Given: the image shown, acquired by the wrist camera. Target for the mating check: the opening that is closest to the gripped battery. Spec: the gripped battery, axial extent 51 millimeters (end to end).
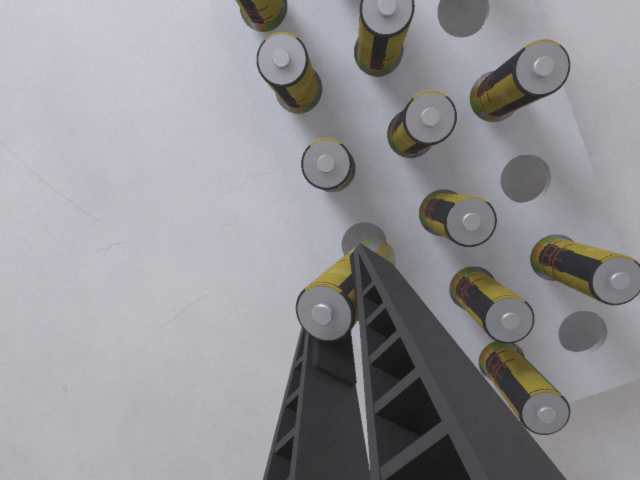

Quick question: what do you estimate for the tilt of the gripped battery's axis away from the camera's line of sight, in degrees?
20°

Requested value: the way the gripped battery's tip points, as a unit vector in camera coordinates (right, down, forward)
[0.36, -0.21, 0.91]

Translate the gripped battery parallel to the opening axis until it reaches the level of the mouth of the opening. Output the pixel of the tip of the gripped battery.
(373, 252)

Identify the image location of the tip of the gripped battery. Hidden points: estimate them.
(374, 258)

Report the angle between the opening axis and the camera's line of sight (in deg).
9°

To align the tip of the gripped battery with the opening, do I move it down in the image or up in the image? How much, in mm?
up, 2.7 mm

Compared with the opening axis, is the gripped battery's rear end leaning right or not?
no

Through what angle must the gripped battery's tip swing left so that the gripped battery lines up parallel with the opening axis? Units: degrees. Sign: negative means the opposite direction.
16

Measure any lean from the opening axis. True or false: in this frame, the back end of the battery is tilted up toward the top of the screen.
False

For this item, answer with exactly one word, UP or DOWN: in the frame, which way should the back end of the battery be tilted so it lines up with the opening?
UP

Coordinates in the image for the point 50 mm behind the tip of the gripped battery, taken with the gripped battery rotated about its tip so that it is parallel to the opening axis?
(388, 301)

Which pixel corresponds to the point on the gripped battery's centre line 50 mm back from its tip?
(323, 313)

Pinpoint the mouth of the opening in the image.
(364, 245)

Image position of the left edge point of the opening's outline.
(341, 244)

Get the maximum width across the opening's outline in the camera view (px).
46 px

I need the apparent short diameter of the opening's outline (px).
45 px

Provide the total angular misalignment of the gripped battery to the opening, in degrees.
17°
